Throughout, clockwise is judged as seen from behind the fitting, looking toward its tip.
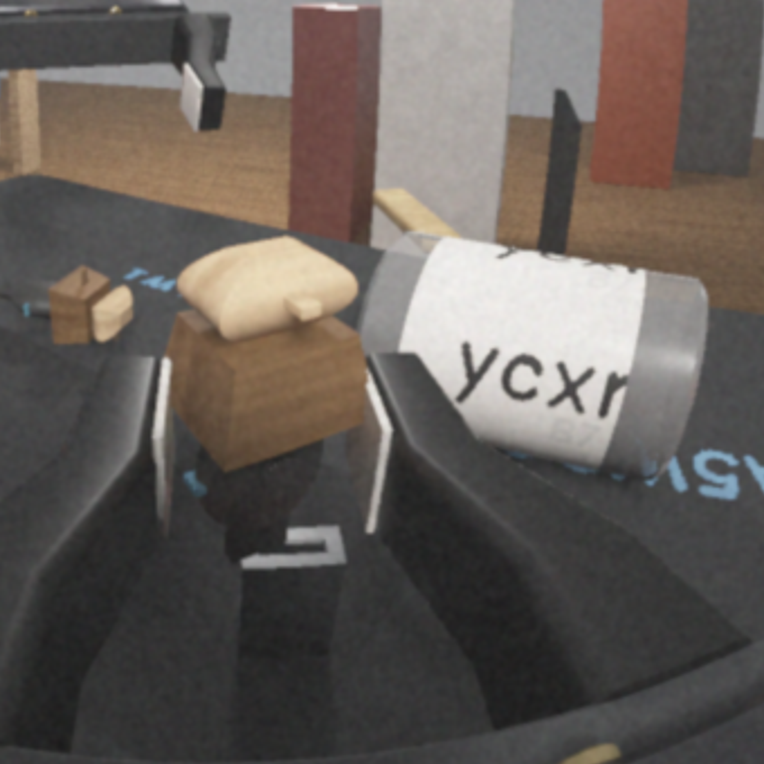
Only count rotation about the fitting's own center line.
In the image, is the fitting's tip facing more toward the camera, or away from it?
Away
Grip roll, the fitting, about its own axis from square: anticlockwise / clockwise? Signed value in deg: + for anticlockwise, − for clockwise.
26
